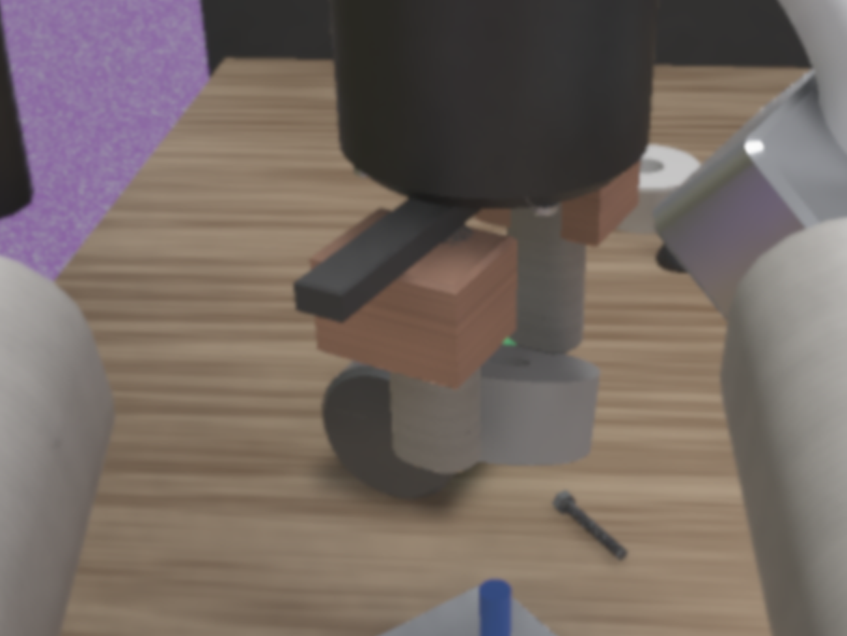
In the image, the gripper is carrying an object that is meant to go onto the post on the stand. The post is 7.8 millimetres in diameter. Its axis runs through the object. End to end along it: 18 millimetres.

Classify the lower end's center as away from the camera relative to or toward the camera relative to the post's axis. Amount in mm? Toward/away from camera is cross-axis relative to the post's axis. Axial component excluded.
0.8 mm away
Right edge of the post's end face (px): (511, 589)
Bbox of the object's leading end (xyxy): [403, 415, 590, 466]
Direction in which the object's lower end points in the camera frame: [-0.11, 0.98, 0.17]
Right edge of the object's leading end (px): (590, 448)
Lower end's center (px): (497, 439)
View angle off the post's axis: 48 degrees
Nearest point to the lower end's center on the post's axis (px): (494, 441)
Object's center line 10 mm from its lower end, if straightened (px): (497, 401)
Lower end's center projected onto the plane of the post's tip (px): (497, 587)
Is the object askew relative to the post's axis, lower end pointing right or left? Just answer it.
Left
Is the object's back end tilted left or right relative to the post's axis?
Right
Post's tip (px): (495, 589)
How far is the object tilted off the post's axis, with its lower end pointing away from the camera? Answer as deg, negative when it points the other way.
-20
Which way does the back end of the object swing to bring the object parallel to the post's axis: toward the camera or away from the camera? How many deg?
20 degrees toward
